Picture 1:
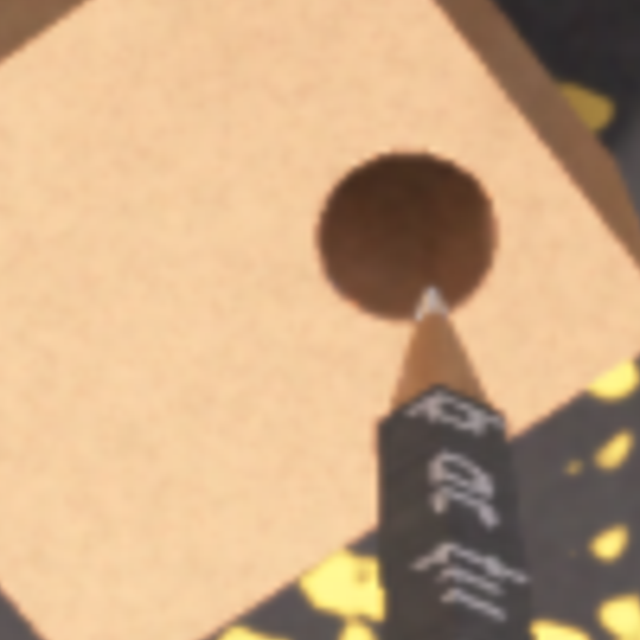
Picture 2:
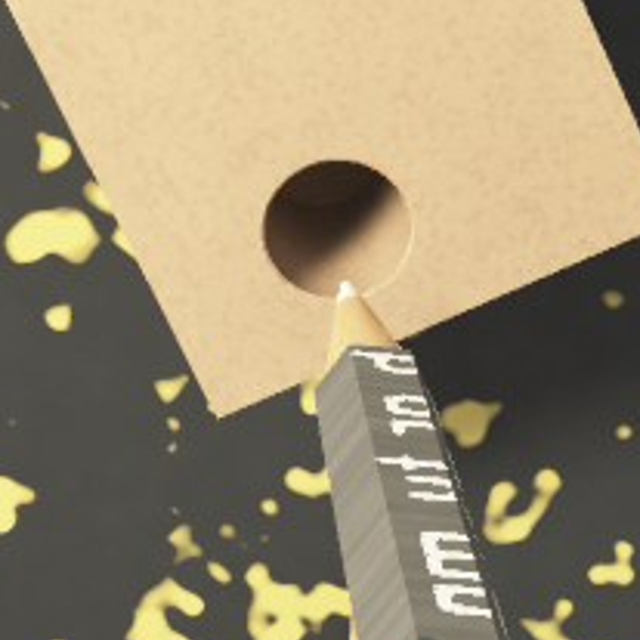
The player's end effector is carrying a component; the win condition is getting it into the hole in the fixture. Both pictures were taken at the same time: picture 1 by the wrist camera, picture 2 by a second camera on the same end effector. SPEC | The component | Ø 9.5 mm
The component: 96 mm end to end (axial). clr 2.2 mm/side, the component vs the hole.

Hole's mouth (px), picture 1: x=408, y=236
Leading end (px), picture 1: x=431, y=294
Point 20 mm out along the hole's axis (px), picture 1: x=428, y=355
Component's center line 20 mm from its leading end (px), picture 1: x=441, y=431
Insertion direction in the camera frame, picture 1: [0.04, -0.24, 0.97]
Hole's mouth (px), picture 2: x=337, y=231
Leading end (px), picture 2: x=346, y=286
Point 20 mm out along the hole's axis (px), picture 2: x=358, y=324
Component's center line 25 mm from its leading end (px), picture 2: x=376, y=410
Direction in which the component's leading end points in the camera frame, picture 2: [0.00, -0.15, 0.99]
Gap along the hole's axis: 10.4 mm
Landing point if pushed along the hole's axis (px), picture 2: x=336, y=239
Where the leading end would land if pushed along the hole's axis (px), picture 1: x=420, y=236

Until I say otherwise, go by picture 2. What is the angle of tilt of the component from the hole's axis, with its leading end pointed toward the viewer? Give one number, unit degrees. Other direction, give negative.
-2

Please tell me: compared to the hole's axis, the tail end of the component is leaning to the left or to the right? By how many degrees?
1° right

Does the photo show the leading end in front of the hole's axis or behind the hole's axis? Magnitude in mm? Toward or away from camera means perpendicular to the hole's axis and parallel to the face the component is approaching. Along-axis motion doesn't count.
0.8 mm behind

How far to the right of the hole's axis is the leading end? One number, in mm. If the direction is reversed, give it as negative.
-0.3

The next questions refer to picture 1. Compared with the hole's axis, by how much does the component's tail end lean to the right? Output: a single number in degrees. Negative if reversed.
-3

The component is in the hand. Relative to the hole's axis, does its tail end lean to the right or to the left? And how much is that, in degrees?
3° left
